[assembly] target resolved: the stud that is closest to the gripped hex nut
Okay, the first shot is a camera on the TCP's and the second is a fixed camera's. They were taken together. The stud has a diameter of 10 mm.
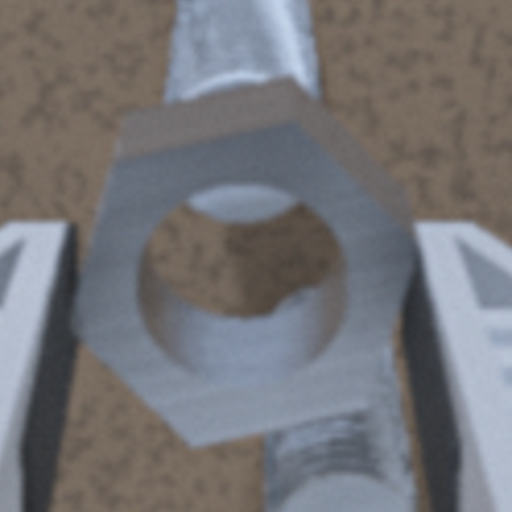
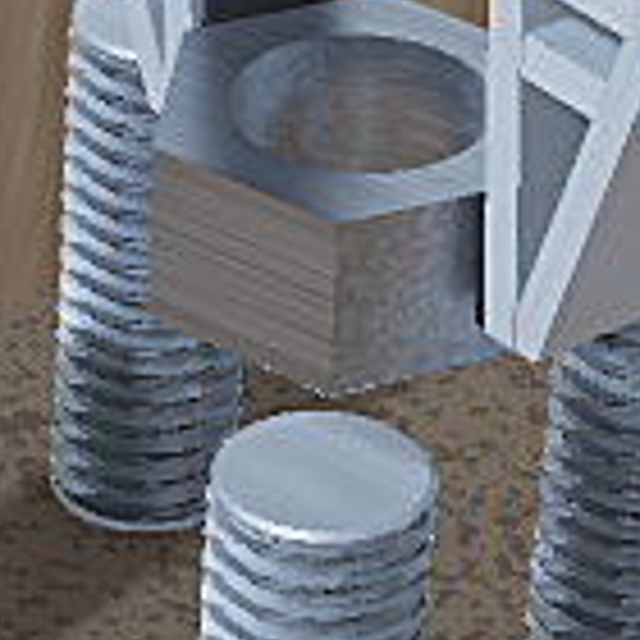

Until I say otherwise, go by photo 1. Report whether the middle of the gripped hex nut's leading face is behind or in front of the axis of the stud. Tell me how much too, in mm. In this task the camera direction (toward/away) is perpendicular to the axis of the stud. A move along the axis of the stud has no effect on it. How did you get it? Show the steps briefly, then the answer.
Photo 1: leading end at (243, 226), stud at (242, 150)
Photo 2: leading end at (354, 275), stud at (324, 470)
Let g be the gap along the axis, d the offset away from photo 1's camera, and s the offset to the right in photo 1
s ≈ 0.0 mm
In photo 1 it looks 4.2 mm out along the axis: 0.35 g + 0.94 d = 4.2
In photo 2 it looks 8.1 mm out along the axis: 0.82 g + 0.38 d + 0.42 s = 8.1
Solving: g = 9.4 mm, d = 1.0 mm
So: 1.0 mm behind
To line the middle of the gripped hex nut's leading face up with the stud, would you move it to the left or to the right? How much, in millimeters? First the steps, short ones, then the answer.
Leading end at (243, 226), stud at (242, 150)
Gap along the axis ≈ 9.4 mm
Pushed straight on, it lands at (243, 164)
Its miss has a component of 0.2 px to the right
Scale that way ≈ 16.71 px/mm
Offset = 0.2 / 16.71 = 0.0 mm
So: 0.0 mm
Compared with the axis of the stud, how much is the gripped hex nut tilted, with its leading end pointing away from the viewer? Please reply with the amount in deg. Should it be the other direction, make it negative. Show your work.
If it were straight, the gripped hex nut would be seen about 23° from end-on
It's seen about 21° from end-on
Its rear end leans 23 - 21 = 2° toward the viewer, so its leading end points away from the viewer
So: +2
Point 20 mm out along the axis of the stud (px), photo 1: (243, 293)
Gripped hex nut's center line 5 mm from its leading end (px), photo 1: (243, 261)
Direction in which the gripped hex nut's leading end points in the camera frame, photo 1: [0.00, -0.22, 0.98]
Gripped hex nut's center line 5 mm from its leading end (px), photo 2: (359, 174)
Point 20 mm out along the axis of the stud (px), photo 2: (354, 62)
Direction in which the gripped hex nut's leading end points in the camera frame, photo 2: [-0.09, 0.90, 0.43]
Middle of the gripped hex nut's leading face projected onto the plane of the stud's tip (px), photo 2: (340, 463)
